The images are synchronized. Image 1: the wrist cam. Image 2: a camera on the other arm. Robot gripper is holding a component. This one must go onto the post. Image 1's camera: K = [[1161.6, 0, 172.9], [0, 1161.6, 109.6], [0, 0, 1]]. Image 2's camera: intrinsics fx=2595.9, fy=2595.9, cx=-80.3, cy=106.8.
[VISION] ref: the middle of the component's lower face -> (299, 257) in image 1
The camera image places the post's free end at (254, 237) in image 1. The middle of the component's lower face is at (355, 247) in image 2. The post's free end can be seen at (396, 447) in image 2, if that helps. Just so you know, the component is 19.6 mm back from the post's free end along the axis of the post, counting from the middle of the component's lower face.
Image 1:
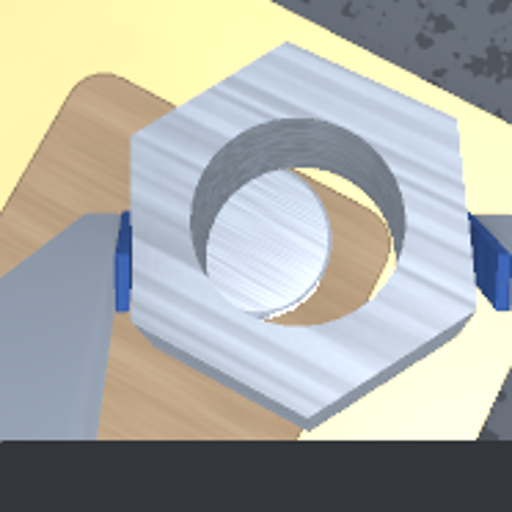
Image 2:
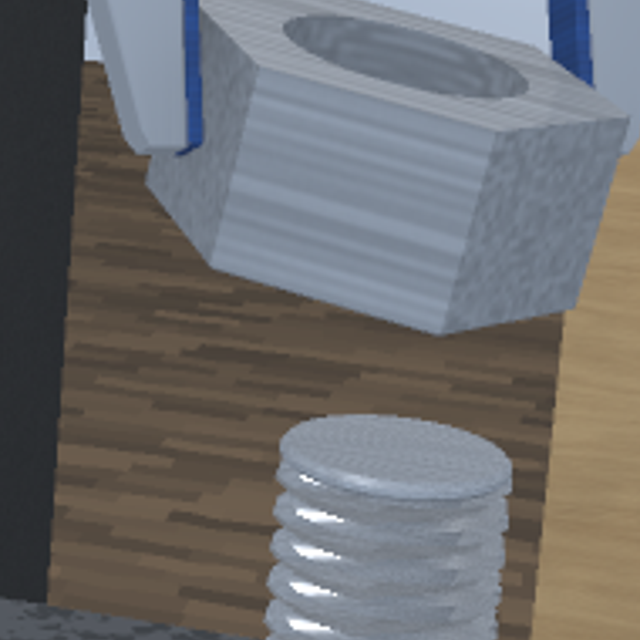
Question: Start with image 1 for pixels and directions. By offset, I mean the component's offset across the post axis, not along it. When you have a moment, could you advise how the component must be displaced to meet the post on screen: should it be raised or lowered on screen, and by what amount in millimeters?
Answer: Raised, 4.6 mm

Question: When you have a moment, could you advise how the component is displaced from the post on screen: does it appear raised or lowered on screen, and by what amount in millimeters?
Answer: Lowered, 4.6 mm

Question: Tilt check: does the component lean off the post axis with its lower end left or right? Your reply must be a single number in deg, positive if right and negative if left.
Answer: 7

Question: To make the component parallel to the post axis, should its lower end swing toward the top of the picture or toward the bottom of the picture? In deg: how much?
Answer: 8° up

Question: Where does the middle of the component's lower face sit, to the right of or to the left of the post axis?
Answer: Right
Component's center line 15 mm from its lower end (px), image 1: (297, 230)
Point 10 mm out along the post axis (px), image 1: (259, 230)
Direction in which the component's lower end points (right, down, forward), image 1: [0.12, 0.34, 0.93]
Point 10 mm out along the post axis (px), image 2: (404, 351)
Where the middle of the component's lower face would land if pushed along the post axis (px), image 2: (338, 433)
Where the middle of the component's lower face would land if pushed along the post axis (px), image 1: (285, 268)
